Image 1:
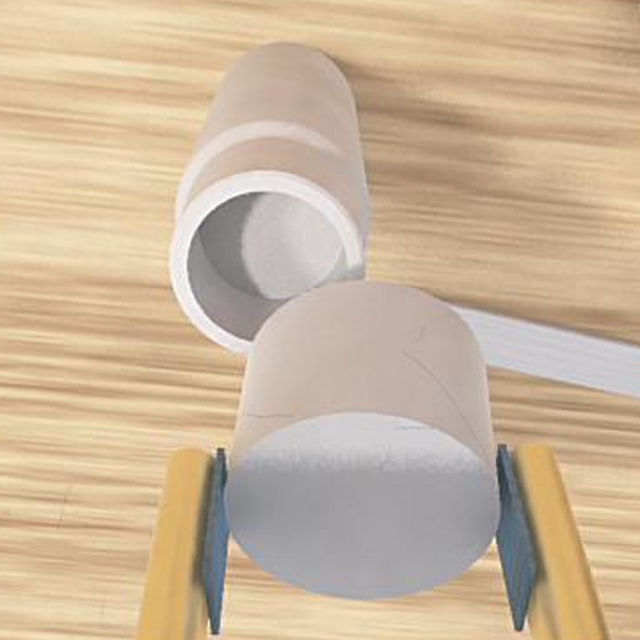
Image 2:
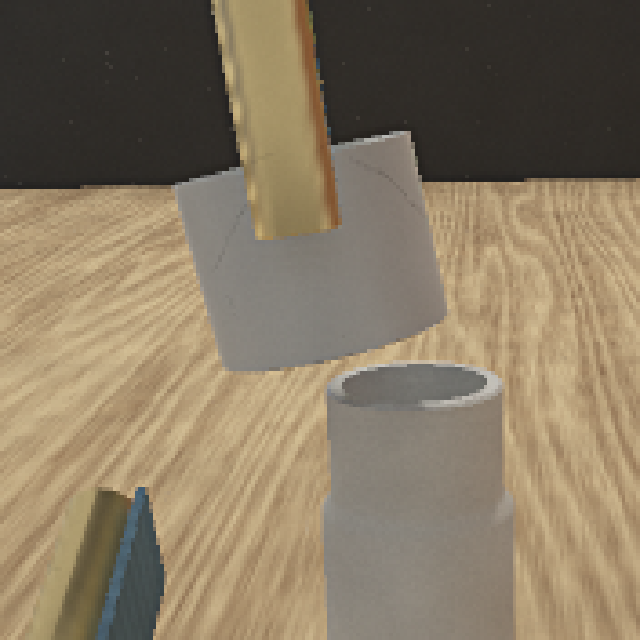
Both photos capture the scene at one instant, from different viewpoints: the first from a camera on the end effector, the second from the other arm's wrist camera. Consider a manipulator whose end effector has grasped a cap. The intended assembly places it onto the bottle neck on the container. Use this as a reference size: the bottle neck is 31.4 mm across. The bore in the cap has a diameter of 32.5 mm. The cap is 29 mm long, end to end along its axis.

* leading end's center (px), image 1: [365, 380]
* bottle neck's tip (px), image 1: [267, 271]
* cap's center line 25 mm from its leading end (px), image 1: [361, 496]
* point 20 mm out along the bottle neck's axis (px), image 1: [261, 325]
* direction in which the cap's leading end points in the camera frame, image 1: [0.06, -0.71, 0.70]
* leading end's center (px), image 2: [335, 339]
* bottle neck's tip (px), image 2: [414, 382]
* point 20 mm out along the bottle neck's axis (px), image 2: [411, 268]
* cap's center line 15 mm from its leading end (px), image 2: [312, 246]
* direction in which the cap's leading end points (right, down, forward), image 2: [0.22, 0.93, 0.31]
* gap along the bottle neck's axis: 0.0119 m
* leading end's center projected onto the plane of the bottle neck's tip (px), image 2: [339, 410]
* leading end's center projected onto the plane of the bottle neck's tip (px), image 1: [362, 345]

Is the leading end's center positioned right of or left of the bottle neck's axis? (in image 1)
right

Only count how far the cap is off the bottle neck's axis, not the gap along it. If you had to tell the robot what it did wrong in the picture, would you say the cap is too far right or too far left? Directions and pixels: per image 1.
I'd say it's too far right.

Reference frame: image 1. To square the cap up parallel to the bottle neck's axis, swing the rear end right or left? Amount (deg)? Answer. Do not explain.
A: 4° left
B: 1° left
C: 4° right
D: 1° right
C

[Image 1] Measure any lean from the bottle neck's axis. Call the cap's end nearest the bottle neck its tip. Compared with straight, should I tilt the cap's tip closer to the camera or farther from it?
Farther from the camera.

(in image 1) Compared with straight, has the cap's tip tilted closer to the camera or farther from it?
Closer to the camera.

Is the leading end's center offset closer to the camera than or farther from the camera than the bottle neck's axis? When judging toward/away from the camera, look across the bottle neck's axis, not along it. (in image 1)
farther

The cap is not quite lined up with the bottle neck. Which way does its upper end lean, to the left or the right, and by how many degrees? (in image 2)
To the left, 11°
